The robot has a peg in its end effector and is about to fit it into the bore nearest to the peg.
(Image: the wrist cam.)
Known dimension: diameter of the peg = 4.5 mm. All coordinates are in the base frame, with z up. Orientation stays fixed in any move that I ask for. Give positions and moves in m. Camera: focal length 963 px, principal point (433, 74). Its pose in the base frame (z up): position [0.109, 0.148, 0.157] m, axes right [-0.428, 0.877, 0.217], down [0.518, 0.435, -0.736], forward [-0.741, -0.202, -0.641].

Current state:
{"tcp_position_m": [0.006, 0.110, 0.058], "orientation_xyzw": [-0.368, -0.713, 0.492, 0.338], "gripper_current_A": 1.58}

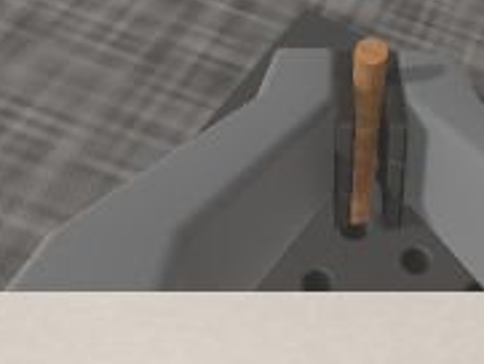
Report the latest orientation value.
[-0.368, -0.713, 0.492, 0.338]

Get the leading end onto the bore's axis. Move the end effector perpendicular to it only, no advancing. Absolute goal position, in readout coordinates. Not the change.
[0.006, 0.110, 0.058]

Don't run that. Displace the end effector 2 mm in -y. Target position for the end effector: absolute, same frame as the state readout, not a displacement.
[0.006, 0.108, 0.058]
